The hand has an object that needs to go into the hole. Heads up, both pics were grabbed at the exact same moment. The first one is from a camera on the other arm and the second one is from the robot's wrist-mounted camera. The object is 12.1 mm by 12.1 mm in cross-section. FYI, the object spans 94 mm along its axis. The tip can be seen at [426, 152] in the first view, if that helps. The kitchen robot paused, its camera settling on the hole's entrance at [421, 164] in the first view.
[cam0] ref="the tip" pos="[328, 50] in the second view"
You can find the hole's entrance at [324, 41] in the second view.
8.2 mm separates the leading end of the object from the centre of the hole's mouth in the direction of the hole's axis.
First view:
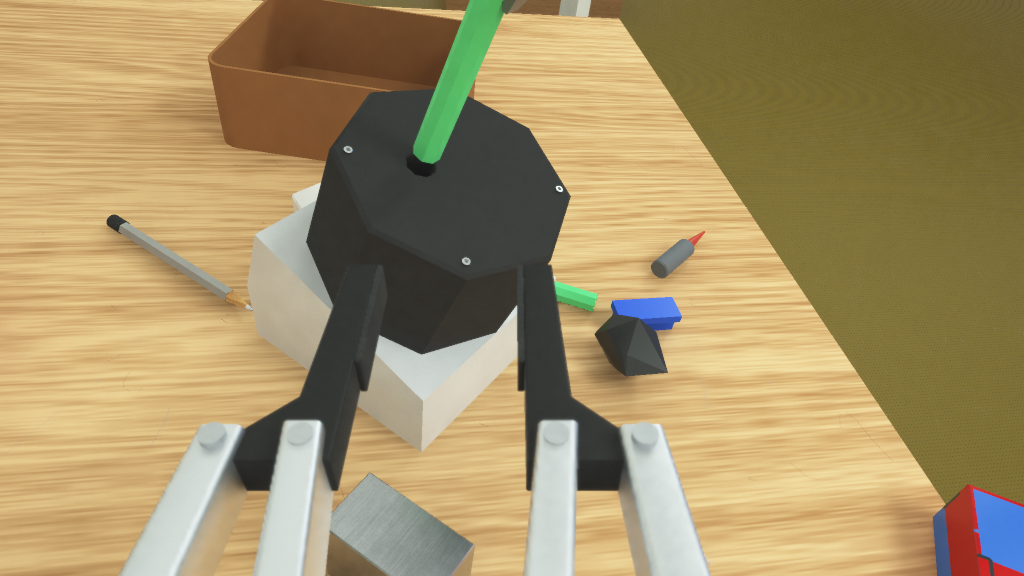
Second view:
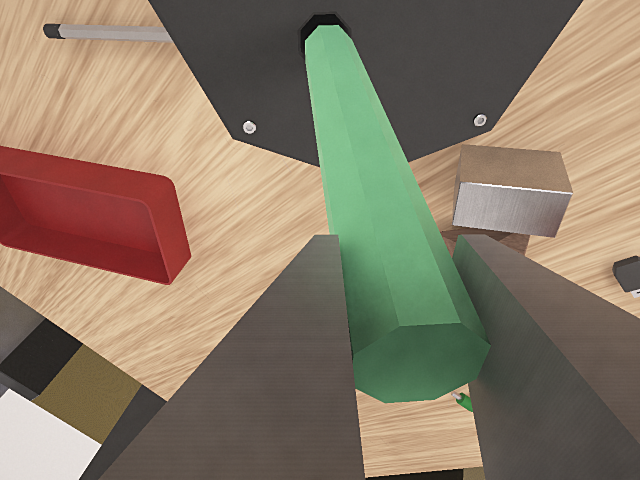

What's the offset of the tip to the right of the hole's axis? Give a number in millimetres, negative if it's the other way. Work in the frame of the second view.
0.3
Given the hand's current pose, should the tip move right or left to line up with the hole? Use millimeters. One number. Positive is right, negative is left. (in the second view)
-0.3
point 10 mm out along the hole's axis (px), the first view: [427, 149]
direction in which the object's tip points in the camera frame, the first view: [-0.38, 0.53, 0.76]
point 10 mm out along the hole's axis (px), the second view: [327, 52]
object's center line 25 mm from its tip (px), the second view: [338, 85]
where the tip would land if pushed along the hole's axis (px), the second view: [325, 41]
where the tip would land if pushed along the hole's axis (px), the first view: [421, 164]
